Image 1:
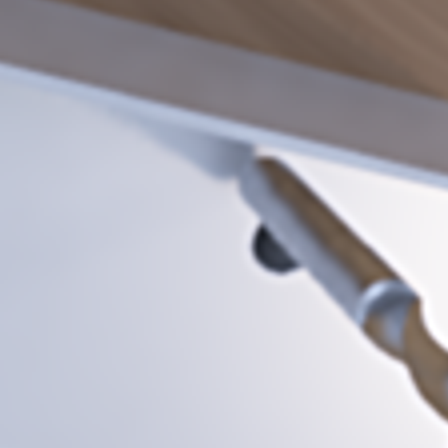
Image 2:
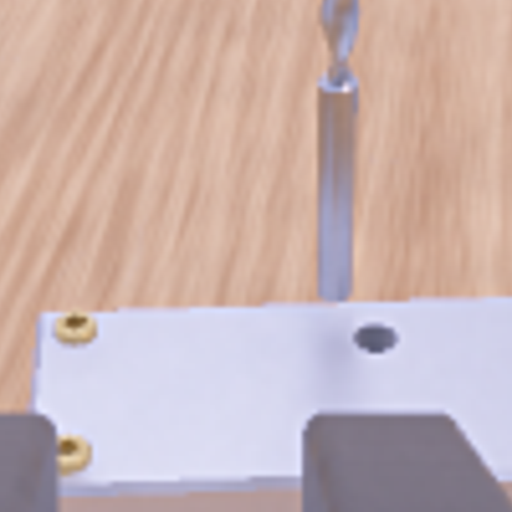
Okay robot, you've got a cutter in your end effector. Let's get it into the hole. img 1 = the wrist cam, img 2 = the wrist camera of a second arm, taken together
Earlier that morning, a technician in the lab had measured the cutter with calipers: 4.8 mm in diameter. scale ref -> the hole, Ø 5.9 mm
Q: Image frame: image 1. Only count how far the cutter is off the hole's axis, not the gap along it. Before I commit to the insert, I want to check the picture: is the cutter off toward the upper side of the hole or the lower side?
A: It's off toward the upper side in the picture.
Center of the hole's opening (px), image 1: (285, 242)
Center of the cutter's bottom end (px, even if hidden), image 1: (263, 180)
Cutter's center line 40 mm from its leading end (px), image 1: (427, 352)
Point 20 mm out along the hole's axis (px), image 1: (360, 320)
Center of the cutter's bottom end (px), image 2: (334, 294)
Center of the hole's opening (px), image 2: (375, 337)
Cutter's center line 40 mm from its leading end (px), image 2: (339, 24)
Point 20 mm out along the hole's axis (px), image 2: (381, 212)
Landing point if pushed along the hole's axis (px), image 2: (333, 313)
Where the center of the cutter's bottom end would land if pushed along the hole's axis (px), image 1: (253, 170)
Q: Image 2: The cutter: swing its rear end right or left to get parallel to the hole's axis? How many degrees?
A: 0°
